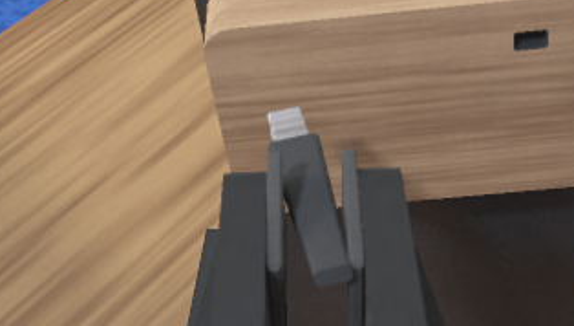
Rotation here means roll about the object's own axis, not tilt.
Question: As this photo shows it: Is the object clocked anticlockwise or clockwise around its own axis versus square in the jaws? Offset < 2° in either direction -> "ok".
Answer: Anticlockwise
